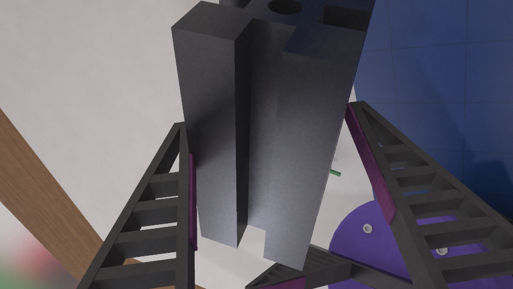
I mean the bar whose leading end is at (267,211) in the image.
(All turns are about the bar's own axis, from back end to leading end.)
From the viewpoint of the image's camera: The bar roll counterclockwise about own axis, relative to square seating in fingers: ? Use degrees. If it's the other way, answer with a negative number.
-27
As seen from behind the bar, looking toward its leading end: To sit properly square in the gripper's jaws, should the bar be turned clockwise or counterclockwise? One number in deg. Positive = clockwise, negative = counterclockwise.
-27
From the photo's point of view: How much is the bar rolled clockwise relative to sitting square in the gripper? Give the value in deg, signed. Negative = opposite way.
+27
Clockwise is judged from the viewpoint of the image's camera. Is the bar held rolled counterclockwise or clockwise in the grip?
clockwise
